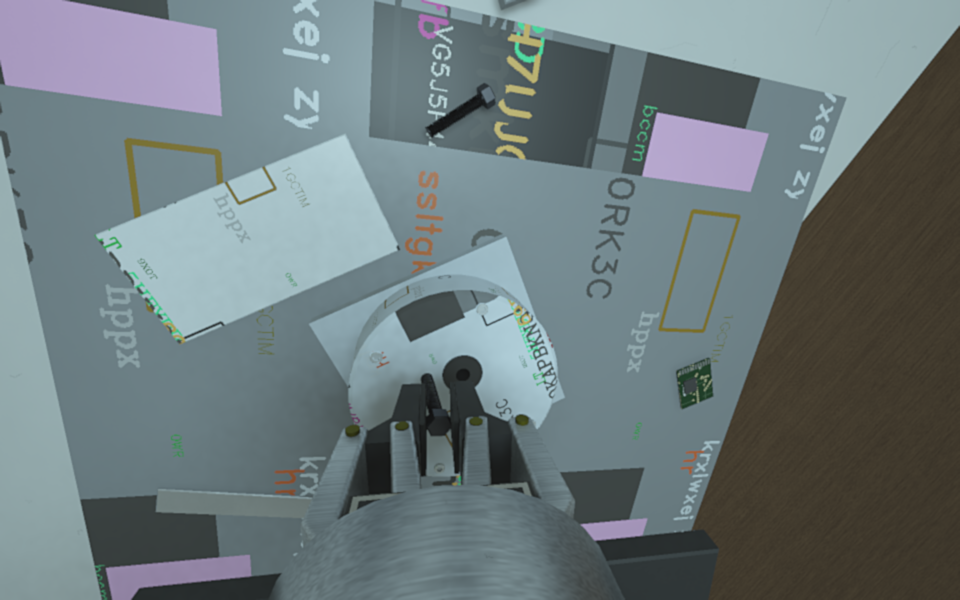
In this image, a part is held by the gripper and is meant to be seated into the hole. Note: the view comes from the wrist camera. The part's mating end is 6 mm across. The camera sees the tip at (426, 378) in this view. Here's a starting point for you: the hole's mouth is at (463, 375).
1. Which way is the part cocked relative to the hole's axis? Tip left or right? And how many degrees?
Left, 2°
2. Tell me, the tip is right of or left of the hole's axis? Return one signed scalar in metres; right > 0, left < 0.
-0.0168
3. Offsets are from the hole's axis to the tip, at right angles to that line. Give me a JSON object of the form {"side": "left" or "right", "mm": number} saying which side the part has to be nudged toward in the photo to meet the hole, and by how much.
{"side": "right", "mm": 16.8}
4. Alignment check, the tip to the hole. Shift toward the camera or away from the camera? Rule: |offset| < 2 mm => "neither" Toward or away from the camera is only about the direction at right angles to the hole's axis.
Away
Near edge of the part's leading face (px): (425, 373)
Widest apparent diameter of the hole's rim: 15 px
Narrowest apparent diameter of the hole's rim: 13 px
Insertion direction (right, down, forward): [-0.21, -0.32, 0.93]
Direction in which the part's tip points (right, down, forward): [-0.26, -0.36, 0.90]
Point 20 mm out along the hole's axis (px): (470, 397)
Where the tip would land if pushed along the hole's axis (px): (425, 372)
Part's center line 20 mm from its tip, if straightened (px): (430, 402)
